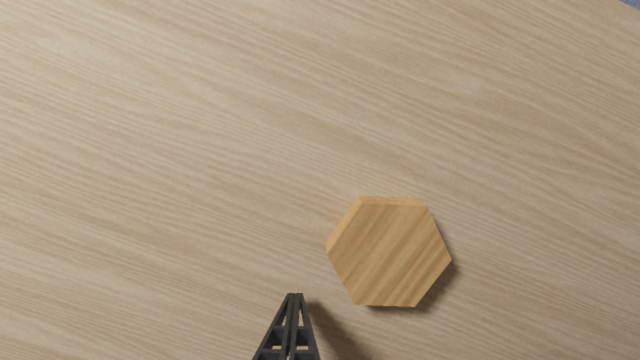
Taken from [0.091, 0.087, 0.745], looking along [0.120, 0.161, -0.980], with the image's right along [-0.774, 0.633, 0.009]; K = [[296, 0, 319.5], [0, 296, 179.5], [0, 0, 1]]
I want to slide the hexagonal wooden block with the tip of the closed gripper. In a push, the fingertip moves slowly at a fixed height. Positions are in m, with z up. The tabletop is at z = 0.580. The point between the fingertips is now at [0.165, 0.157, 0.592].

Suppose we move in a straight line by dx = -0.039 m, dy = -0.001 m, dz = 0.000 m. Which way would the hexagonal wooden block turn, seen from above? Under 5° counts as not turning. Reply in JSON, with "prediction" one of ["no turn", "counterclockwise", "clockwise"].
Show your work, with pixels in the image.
The push goes from [295, 297] to [347, 256].
In the image, it goes mostly right.
The center of mass is at [386, 250].
The push's line passes above the center of mass.
Pushing right, above the center of mass, turns it clockwise.
Answer: {"prediction": "clockwise"}
